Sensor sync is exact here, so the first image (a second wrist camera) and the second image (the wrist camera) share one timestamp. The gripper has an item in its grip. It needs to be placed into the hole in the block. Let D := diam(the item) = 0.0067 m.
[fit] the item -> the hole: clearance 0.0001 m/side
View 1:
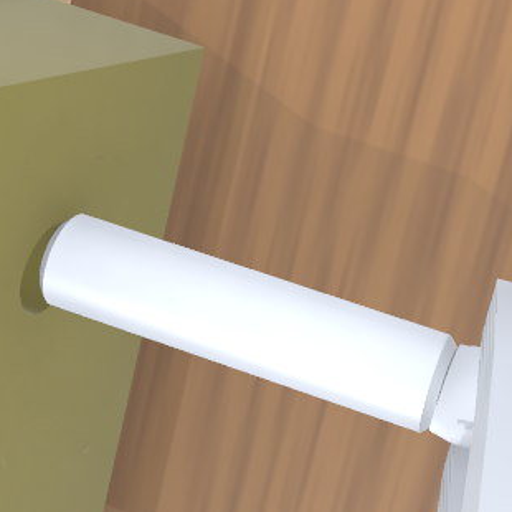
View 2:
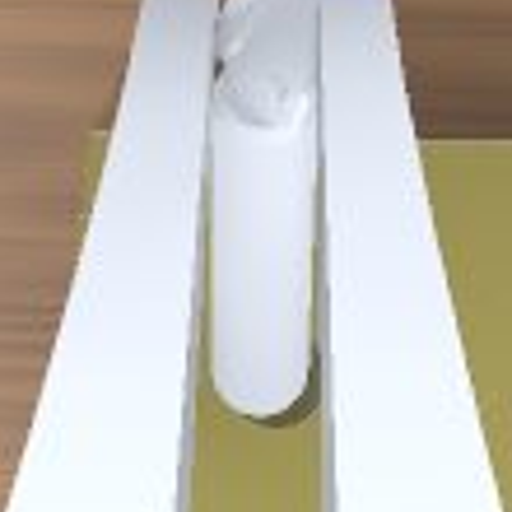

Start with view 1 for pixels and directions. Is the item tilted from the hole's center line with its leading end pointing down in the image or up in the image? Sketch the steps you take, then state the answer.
Leading end at (59, 256)
20 mm back along its center line: (320, 344)
If it were straight, that would be at (313, 352)
The difference has a component of 10.0 px up in the image
At about 15.03 px/mm, that's 10.0 / 15.03 = 0.7 mm
Its rear end leans asin(0.7 / 20) = 2° that way, so its leading end points down in the image
Answer: Down

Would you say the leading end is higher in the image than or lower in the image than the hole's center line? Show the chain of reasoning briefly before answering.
Leading end at (59, 256), hole at (49, 268)
Gap along the axis ≈ 0.7 mm
Pushed straight in, it lands at (50, 253)
Its miss has a component of 14.3 px up in the image
Scale that way ≈ 14.27 px/mm
Offset = 14.3 / 14.27 = 1.0 mm
Answer: Higher

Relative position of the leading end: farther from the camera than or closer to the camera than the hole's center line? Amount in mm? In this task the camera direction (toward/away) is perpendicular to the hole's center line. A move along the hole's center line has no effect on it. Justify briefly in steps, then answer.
View 1: leading end at (59, 256), hole at (49, 268)
View 2: leading end at (260, 372), hole at (277, 375)
Let g be the gap along the axis, d the offset away from view 1's camera, and s the offset downward in view 1
s ≈ -1.0 mm
In view 1 it looks 0.3 mm out along the axis: 0.89 g + 0.45 d = 0.3
In view 2 it looks 0.1 mm out along the axis: 0.46 g + 0.81 d - 0.35 s = 0.1
Solving: g = 0.7 mm, d = -0.7 mm
Answer: 0.7 mm closer

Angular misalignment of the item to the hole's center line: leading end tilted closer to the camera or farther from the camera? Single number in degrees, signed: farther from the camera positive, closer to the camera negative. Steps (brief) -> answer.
If it were straight, the item would be seen about 63° from end-on
It's seen about 67° from end-on
Its rear end leans 67 - 63 = 4° farther from the camera, so its leading end points closer to the camera
Answer: -4
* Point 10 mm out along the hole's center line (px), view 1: (171, 314)
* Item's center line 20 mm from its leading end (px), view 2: (263, 184)
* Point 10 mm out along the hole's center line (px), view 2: (279, 295)
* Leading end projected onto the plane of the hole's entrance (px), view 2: (260, 378)
